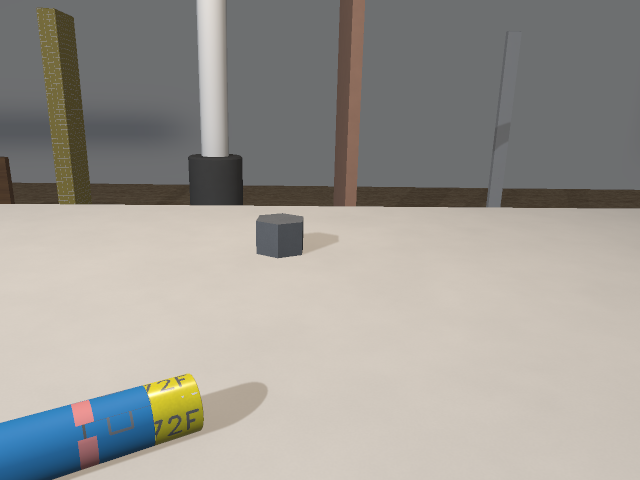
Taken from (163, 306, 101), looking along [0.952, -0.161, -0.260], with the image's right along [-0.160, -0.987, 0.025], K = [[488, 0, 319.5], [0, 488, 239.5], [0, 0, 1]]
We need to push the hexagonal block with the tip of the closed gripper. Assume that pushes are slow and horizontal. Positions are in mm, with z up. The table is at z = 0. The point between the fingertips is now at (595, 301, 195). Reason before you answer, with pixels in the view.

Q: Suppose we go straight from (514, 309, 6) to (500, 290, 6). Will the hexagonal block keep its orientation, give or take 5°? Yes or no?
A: Center of mass: (280, 234)
Path: (236, 240) to (264, 245)
Looking along the push, its line passes 12 mm right of the center of mass.
Pushing on the right turns it counterclockwise.
Answer: No
